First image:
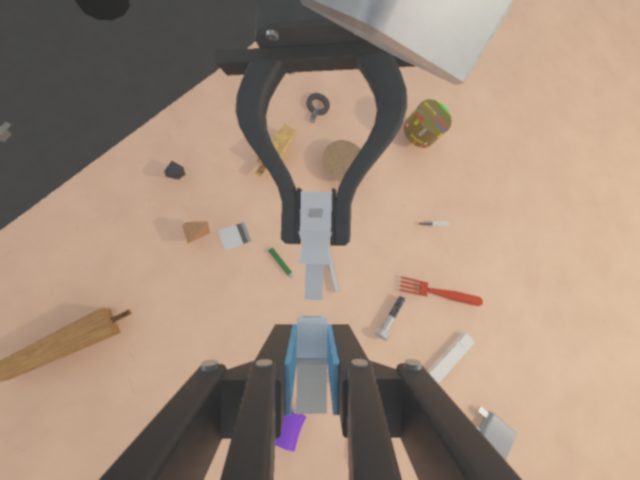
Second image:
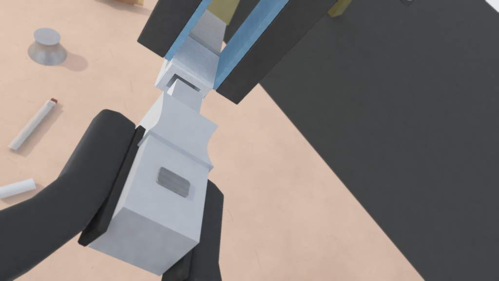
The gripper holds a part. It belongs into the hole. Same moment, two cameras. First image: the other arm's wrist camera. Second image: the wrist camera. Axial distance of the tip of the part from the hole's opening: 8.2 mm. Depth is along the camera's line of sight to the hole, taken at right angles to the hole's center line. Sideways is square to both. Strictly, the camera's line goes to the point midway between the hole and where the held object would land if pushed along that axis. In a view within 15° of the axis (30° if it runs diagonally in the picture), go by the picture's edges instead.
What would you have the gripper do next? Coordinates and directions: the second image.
Tilt the part's back end 6.3° away from the camera, pivoting on its leading end. Move the part 1 mm left and 5 mm away from the camera. Then guide it straight in.

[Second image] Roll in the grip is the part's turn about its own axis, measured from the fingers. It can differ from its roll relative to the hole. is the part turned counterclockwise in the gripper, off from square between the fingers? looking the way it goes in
yes

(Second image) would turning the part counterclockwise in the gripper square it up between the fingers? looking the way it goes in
no
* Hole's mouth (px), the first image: (312, 316)
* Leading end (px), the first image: (313, 298)
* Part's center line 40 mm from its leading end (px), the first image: (316, 205)
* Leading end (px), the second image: (185, 92)
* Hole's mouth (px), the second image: (183, 87)
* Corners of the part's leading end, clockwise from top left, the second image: (177, 77), (203, 94), (193, 106), (167, 90)
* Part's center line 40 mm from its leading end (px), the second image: (150, 219)
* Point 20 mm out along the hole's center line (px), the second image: (167, 137)
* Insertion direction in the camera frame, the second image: [0.05, -0.68, 0.73]
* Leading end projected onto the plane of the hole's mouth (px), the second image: (191, 74)
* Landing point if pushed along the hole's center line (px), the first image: (313, 318)
